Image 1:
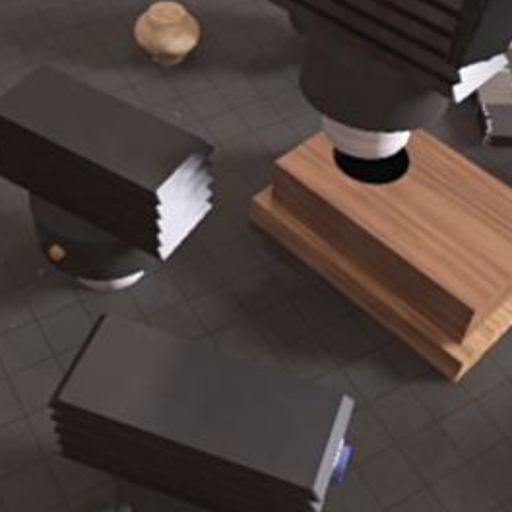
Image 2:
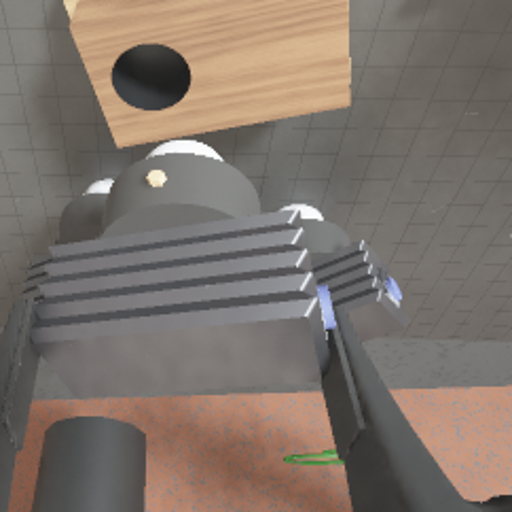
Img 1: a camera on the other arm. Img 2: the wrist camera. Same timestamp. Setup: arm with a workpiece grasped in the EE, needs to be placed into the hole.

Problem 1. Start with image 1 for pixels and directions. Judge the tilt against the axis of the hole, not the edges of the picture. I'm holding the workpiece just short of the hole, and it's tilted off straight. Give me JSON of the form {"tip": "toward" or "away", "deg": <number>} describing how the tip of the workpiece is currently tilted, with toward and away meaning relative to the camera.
{"tip": "toward", "deg": 3.4}

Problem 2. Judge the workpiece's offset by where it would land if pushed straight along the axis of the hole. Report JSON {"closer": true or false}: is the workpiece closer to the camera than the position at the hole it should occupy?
{"closer": true}

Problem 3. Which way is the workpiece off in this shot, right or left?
It's off to the left.
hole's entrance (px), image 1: [371, 156]
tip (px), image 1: [364, 130]
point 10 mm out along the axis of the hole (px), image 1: [376, 132]
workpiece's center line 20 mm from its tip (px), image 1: [376, 70]
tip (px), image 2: [183, 171]
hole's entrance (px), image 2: [151, 78]
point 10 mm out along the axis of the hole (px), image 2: [150, 98]
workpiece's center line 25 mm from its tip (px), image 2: [181, 240]
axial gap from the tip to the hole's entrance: 25.0 mm
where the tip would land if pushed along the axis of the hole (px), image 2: [182, 117]
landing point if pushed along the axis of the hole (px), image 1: [350, 193]
